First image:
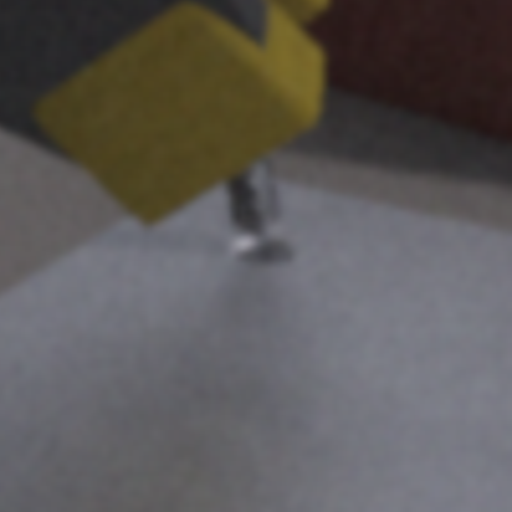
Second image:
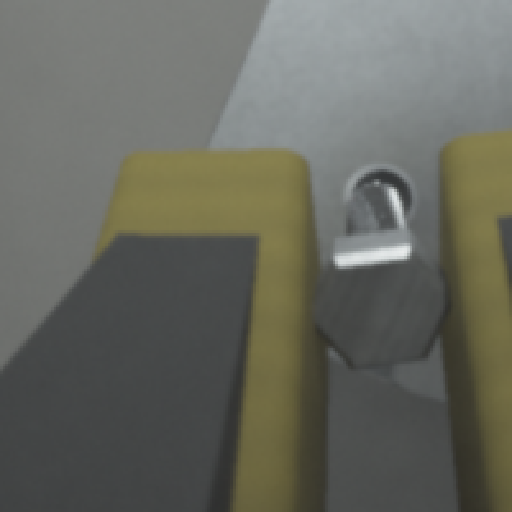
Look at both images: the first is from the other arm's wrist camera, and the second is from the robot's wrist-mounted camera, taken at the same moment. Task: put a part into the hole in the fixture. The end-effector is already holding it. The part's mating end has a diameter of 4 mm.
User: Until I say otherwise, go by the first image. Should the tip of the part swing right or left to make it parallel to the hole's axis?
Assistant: left
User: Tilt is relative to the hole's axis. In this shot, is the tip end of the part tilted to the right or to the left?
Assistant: It's tilted to the right.
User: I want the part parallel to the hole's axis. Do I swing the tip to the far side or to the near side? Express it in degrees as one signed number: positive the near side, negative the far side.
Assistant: +12
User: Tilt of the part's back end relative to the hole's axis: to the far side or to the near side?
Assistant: near side
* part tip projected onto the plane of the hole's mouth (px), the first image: (257, 251)
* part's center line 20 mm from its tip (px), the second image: (380, 306)
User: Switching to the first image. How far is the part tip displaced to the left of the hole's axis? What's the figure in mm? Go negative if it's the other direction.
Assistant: +0.5
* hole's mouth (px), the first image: (263, 250)
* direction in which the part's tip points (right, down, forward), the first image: [0.29, 0.81, 0.50]
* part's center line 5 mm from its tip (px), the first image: (247, 173)
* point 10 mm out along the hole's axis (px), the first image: (267, 135)
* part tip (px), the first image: (258, 224)
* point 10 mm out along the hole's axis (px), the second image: (346, 211)
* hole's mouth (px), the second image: (380, 199)
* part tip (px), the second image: (375, 208)
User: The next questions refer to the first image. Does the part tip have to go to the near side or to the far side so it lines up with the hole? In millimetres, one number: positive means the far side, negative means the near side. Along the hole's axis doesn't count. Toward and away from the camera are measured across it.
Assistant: +0.2
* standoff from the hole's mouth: 2.4 mm
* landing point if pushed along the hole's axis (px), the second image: (382, 205)
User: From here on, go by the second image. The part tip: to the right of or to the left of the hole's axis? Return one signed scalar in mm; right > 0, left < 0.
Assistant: +0.2
